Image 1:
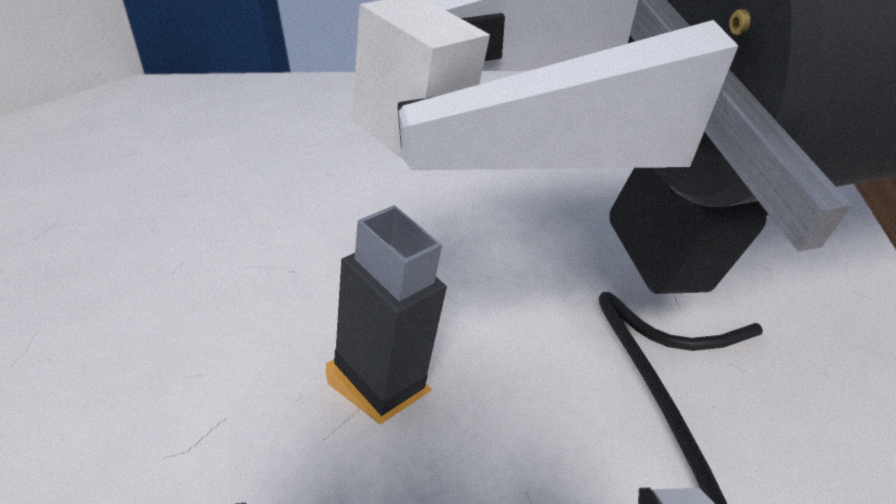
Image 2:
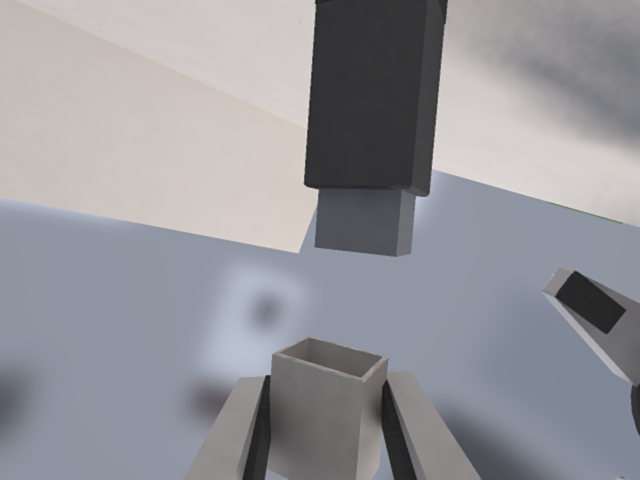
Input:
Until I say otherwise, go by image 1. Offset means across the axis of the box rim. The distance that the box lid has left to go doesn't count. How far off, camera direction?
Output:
5.8 mm too far from the camera.

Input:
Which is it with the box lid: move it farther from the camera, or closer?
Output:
Move it closer to the camera, 5.8 mm.

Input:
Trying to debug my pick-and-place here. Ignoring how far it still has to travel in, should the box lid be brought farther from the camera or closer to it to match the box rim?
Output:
Closer

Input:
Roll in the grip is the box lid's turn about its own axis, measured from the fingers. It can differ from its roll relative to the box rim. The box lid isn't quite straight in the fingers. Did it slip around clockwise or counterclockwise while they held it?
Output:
It slipped around counterclockwise, 29 degrees.

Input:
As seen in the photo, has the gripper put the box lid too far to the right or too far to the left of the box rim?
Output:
It has put it too far to the left.

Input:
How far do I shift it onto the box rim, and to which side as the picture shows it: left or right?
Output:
1.2 mm to the right
